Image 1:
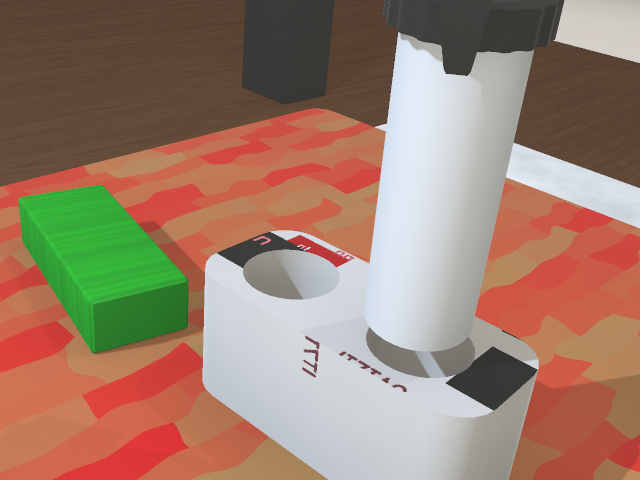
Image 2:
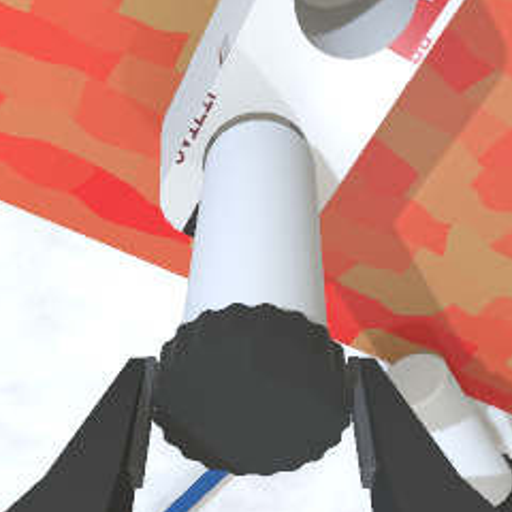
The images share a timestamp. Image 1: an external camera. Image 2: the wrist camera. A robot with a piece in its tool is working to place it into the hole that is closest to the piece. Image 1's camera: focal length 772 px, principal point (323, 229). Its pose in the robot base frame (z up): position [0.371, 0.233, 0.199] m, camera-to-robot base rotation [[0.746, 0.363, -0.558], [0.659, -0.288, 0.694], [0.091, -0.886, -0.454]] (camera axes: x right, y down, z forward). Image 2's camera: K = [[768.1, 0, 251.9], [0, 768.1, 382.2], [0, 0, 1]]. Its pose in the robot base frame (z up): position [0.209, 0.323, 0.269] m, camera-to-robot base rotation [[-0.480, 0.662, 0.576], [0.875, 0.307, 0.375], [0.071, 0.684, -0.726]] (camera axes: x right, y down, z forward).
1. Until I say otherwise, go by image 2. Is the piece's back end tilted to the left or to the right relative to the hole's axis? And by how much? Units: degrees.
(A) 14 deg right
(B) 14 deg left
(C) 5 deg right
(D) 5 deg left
D

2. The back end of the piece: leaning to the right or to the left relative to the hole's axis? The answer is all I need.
Left

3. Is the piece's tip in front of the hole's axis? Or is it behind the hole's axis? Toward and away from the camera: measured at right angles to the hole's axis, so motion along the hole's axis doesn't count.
In front
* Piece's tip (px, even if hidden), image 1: (417, 318)
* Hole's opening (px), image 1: (420, 343)
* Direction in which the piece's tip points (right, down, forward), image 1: [-0.07, 0.84, 0.54]
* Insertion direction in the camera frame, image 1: [-0.09, 0.89, 0.45]
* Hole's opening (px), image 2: (257, 164)
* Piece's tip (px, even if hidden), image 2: (260, 171)
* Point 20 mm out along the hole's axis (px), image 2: (263, 203)
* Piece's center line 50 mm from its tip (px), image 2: (256, 287)
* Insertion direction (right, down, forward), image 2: [-0.07, -0.68, 0.73]
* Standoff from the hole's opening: 8 mm
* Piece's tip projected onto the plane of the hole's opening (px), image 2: (258, 157)
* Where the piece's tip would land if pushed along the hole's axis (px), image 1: (413, 341)
